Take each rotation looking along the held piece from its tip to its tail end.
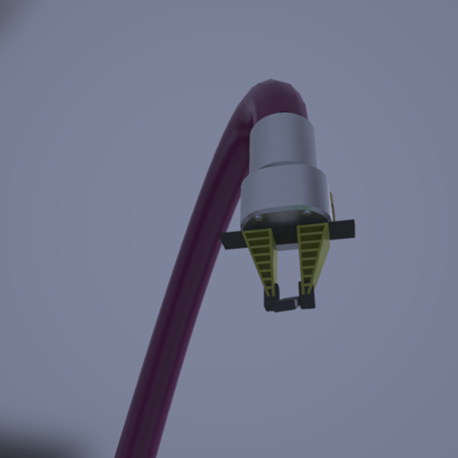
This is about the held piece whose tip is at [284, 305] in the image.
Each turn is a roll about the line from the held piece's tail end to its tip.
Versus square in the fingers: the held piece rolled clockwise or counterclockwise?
Counterclockwise

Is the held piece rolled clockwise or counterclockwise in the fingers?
Counterclockwise
